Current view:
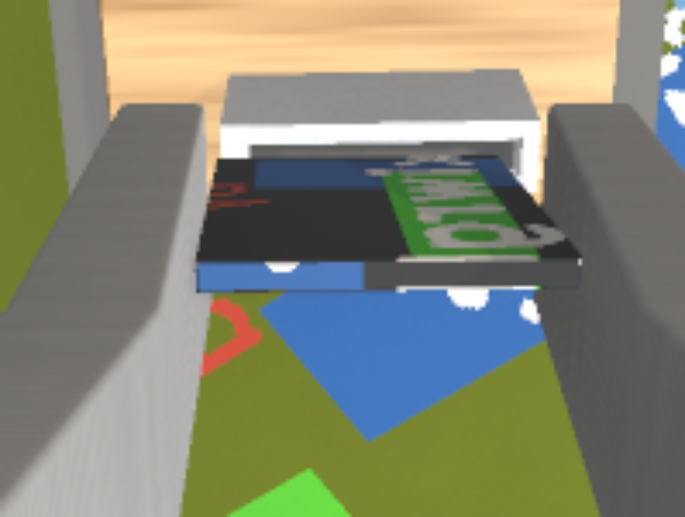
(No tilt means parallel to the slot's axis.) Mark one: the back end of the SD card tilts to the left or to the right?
right
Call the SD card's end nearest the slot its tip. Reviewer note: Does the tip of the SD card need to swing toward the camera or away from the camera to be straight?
The tip needs to swing 11.8° toward the camera.
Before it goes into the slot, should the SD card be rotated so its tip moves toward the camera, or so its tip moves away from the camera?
It should be rotated so its tip moves toward the camera.
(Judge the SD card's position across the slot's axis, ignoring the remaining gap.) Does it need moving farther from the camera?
Yes.
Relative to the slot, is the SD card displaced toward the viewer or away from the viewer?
Toward the viewer
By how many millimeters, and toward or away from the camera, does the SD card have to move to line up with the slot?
2.8 mm away from the camera.
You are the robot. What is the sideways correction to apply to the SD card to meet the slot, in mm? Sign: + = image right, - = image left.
+2.1 mm
